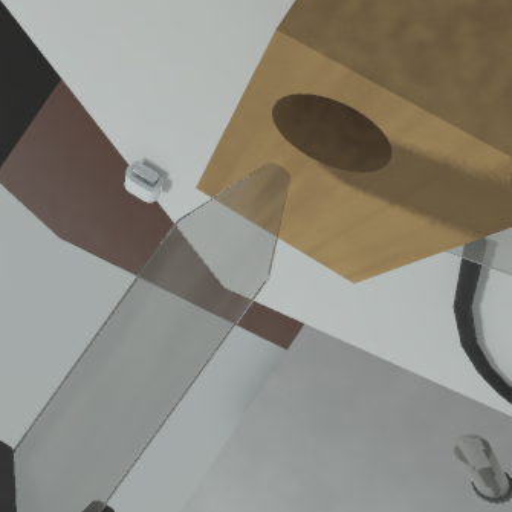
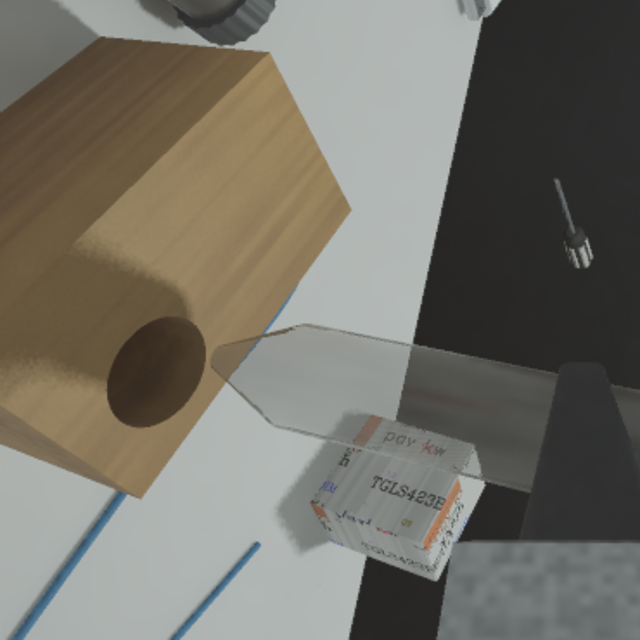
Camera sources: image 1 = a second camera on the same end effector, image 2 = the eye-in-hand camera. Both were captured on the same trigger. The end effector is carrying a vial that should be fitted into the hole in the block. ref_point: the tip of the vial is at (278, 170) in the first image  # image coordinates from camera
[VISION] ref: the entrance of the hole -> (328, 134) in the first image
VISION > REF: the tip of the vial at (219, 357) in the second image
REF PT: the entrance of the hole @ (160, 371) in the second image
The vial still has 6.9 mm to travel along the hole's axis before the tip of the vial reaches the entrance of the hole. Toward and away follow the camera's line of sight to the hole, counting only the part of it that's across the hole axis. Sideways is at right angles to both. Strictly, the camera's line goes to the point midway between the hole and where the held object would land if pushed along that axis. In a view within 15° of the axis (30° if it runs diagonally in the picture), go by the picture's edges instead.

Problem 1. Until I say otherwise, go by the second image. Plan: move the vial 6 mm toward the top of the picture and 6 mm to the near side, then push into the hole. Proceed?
No. That move goes the wrong way. Tilt the vial's rear end 3° toward the bottom of the picture and 3° to the near side, pivoting on its leading end. Shift the vial 6 mm toward the bottom of the picture and 6 mm to the near side. Then slide it straight in.
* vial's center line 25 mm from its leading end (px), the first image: (199, 281)
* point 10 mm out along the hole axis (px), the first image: (297, 182)
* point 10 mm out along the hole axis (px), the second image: (199, 383)
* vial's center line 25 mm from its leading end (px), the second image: (328, 382)
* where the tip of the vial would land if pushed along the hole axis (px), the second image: (193, 350)
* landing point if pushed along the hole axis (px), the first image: (299, 140)
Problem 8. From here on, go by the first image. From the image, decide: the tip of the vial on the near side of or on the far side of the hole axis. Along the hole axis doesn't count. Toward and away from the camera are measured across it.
far side
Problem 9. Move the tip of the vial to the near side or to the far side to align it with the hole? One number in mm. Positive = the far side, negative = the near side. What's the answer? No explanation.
-7
